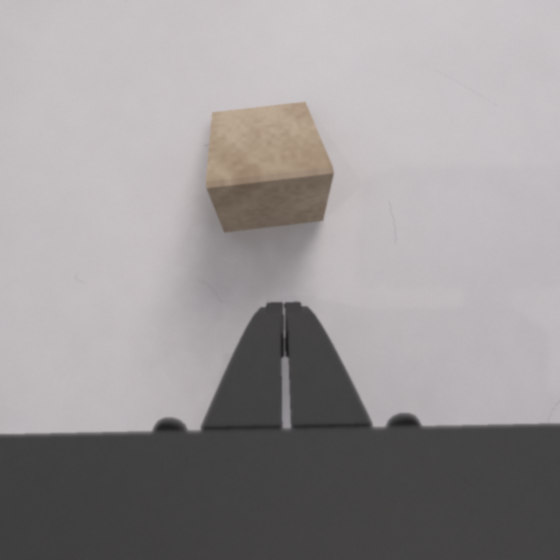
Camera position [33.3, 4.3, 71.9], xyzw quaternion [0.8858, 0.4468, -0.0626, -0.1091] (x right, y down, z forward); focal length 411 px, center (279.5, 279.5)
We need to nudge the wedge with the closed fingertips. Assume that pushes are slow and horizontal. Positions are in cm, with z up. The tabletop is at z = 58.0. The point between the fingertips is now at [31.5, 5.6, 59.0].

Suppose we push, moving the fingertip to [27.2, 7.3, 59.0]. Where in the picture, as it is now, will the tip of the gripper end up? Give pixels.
[250, 185]

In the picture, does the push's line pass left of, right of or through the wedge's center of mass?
Left of it

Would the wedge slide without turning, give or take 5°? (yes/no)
no

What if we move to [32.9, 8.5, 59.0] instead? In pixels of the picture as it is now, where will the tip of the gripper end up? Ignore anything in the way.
[383, 295]

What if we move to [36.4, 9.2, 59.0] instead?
[476, 374]

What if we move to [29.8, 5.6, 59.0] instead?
[253, 273]

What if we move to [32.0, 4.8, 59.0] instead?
[274, 341]
